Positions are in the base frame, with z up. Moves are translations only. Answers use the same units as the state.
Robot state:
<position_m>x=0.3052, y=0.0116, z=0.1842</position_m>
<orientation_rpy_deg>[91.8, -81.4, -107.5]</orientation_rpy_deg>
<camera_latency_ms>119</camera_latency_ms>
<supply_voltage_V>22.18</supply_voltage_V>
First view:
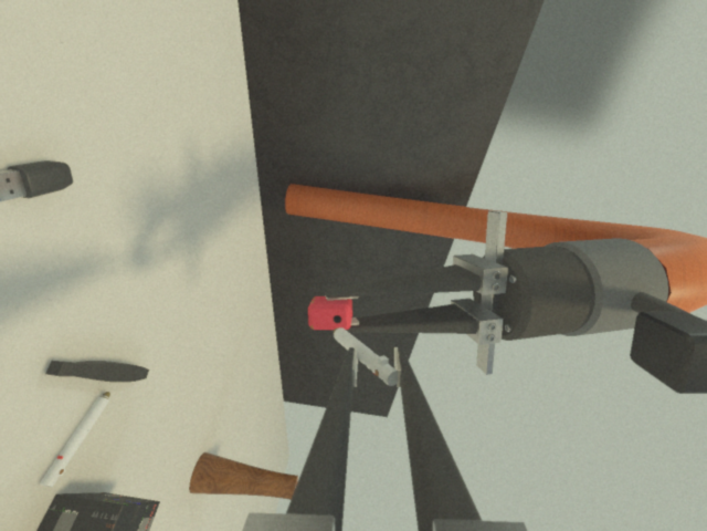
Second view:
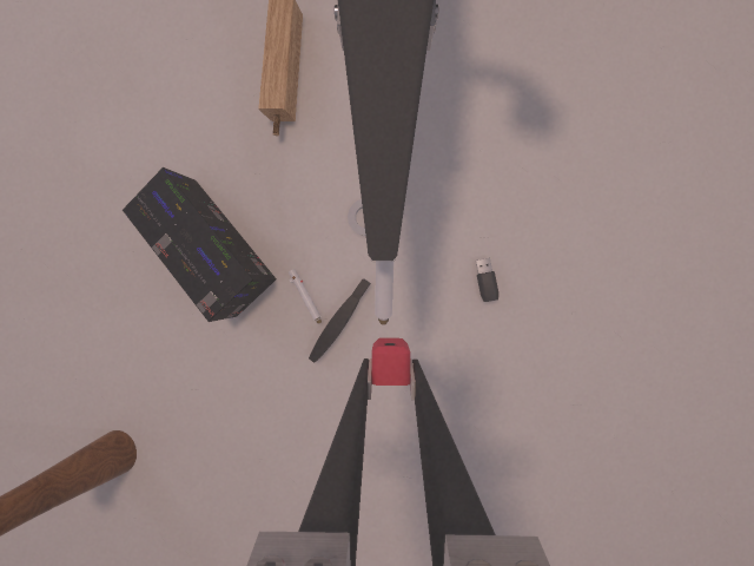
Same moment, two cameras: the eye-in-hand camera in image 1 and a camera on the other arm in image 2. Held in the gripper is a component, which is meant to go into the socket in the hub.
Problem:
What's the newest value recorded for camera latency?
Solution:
119 ms
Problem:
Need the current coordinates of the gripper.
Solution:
x=0.3052, y=0.0116, z=0.1842
